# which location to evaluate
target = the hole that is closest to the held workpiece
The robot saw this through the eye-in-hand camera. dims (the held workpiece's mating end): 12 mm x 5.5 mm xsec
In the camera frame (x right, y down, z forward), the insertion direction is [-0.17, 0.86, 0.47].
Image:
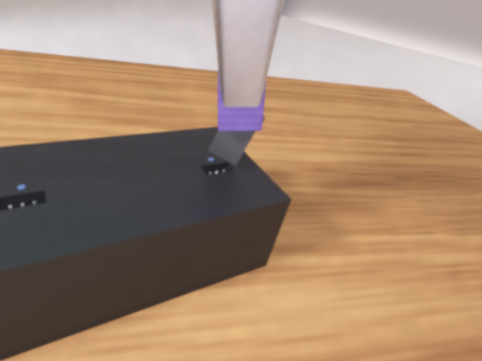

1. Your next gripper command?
Tilt the held workpiece's top 15° left and 8° towards the camera, pivoting on its lower end. Roll it 41° counterclockwise, as seen from its top. Shift the held workpiece 0.7 mm left and 3.0 mm towards the camera. Then push it straight in.
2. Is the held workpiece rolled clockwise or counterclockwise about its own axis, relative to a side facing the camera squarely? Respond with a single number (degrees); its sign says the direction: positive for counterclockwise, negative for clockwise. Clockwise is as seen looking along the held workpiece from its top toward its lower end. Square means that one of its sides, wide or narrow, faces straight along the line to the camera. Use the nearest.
3
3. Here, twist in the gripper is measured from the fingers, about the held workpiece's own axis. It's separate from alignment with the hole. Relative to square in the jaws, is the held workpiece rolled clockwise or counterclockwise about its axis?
clockwise
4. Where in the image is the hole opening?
(217, 168)
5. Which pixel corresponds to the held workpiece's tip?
(222, 156)
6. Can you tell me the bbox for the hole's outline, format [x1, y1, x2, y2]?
[200, 161, 235, 175]
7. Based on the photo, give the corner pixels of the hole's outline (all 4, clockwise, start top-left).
(200, 166), (227, 161), (235, 170), (207, 175)
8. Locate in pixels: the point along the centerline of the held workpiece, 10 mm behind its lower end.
(234, 134)
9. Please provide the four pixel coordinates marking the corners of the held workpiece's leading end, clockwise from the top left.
(210, 146), (237, 160), (235, 166), (207, 151)
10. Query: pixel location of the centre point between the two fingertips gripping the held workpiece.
(238, 116)
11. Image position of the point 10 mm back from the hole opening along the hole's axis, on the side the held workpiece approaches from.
(222, 146)
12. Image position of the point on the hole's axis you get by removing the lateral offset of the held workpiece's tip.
(219, 159)
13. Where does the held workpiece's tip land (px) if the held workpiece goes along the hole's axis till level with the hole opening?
(220, 164)
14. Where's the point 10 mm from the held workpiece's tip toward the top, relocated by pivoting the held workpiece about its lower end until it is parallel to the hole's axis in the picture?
(227, 133)
